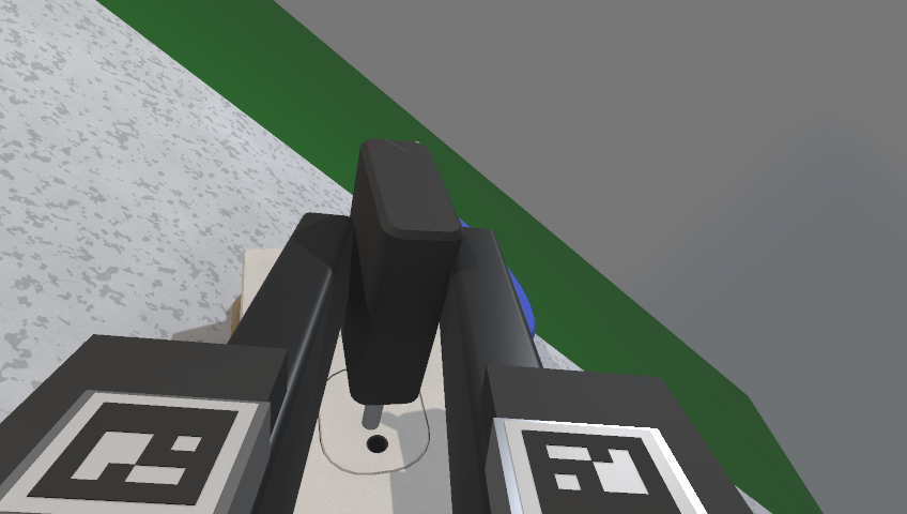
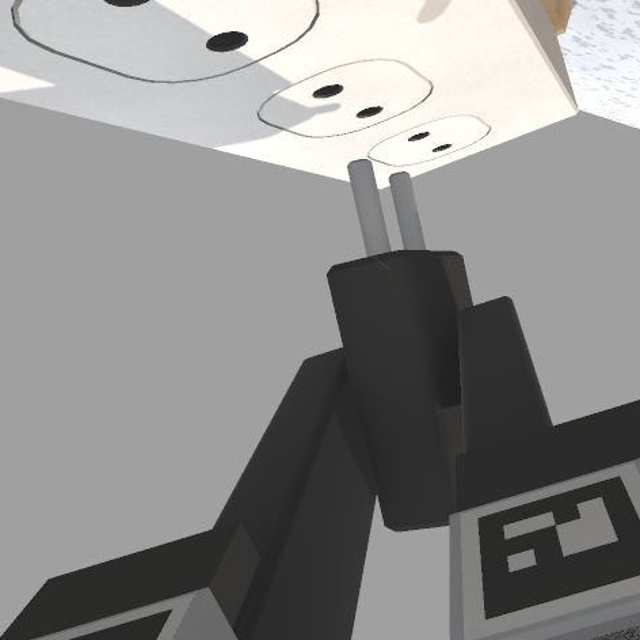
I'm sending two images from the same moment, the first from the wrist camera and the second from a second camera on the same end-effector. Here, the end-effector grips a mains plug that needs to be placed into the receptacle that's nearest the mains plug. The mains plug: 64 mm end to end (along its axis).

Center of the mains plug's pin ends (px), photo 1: [365, 394]
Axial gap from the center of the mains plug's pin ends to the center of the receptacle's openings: 14.7 mm
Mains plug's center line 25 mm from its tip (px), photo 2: [408, 299]
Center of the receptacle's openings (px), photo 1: [372, 415]
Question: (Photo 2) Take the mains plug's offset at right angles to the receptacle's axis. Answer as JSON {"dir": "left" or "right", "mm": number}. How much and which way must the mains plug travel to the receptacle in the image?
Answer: {"dir": "left", "mm": 1.6}
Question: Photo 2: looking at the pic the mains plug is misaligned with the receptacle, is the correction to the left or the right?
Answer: to the left
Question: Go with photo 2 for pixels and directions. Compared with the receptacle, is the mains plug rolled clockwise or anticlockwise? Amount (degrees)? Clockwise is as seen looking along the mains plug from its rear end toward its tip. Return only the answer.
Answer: Anticlockwise, 1°
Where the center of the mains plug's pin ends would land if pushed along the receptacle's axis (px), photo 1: [363, 429]
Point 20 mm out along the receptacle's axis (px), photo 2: [382, 203]
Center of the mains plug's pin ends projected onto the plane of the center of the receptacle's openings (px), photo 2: [355, 91]
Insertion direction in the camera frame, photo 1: [-0.12, 0.79, 0.60]
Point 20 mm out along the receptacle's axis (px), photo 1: [376, 366]
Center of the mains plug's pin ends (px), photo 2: [379, 168]
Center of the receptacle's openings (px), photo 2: [350, 102]
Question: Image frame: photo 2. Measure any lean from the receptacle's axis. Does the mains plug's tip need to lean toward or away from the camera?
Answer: It needs to lean away from the camera.
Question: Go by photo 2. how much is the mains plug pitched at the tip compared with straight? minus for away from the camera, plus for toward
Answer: +2°
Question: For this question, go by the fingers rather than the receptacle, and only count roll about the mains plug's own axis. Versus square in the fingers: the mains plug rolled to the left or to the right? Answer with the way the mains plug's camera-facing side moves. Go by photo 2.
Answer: Left
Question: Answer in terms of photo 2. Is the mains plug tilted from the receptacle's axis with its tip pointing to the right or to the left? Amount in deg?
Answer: Right, 5°
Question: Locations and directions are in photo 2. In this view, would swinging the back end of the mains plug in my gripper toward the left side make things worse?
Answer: Yes
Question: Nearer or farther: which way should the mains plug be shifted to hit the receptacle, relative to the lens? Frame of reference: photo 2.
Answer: Farther
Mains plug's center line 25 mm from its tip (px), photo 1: [379, 324]
